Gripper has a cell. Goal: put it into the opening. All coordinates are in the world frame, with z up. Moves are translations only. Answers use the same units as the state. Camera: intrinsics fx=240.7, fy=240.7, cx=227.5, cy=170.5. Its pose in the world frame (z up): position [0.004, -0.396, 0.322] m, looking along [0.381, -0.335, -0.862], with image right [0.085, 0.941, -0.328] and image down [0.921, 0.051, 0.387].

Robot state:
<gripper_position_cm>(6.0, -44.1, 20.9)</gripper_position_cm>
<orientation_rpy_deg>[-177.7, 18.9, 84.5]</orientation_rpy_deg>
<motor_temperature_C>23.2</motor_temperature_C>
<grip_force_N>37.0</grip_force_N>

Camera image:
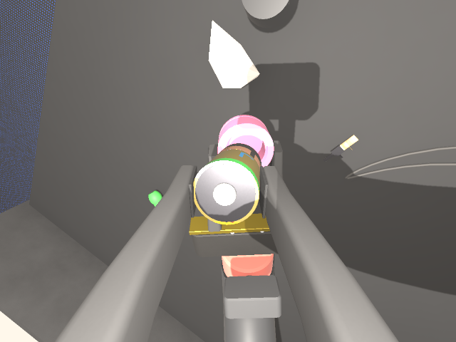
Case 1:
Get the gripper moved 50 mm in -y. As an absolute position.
(6.0, -49.1, 20.9)
